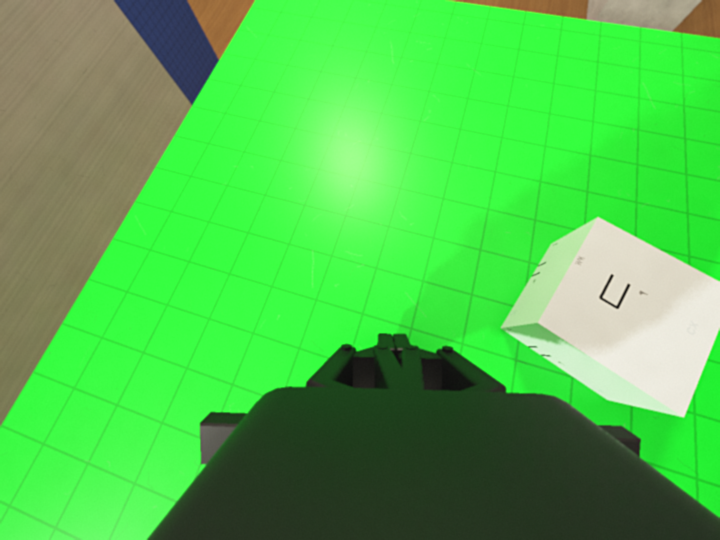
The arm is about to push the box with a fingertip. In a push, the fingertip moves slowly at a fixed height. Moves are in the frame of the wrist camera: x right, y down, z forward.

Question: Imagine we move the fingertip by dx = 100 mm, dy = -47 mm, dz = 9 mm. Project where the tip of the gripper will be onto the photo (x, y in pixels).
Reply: (571, 262)

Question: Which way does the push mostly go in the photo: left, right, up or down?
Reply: right

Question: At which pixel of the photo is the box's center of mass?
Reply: (602, 311)

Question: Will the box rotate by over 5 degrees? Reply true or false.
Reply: true
